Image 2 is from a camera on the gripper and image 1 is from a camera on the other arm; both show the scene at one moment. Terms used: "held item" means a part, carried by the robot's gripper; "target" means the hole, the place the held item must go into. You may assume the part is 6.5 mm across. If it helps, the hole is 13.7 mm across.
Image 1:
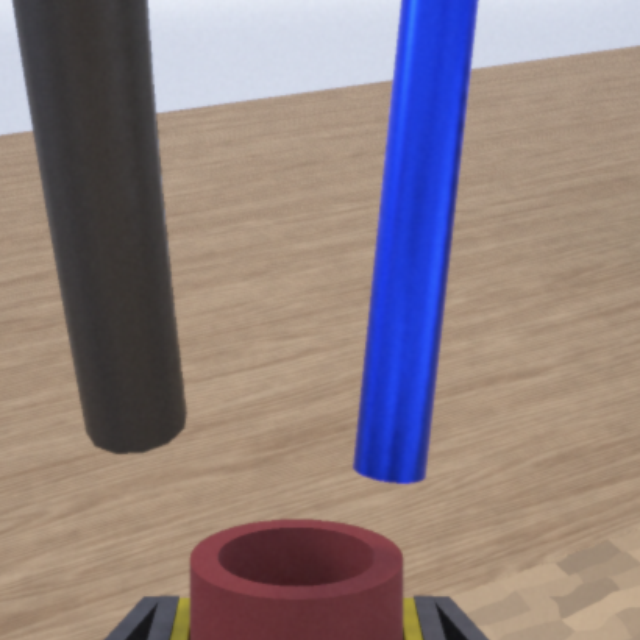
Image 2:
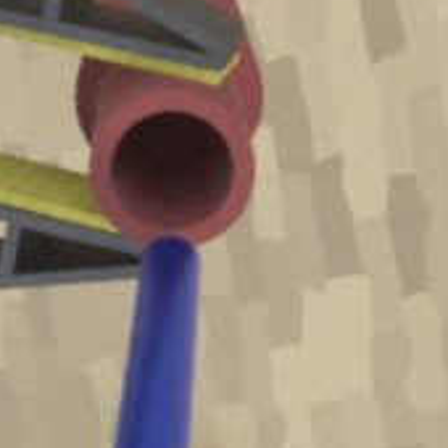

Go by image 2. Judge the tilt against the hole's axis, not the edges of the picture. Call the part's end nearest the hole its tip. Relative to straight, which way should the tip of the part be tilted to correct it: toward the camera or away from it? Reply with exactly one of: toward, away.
away
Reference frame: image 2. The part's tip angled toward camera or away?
toward
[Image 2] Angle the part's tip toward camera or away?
away
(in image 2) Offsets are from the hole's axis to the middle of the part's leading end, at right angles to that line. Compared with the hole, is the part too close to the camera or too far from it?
Too far
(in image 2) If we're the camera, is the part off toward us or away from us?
away from us
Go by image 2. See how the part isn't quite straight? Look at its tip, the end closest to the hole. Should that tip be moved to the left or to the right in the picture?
Left
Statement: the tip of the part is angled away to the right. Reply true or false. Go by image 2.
true
